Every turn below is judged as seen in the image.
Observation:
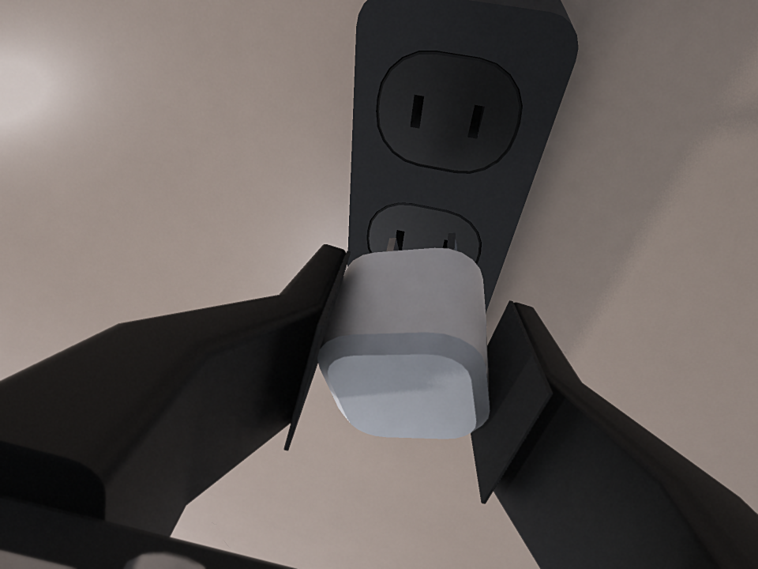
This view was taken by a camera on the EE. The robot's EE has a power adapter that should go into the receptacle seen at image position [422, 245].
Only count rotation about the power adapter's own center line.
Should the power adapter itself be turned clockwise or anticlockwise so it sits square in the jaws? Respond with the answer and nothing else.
clockwise

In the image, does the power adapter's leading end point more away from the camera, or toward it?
away
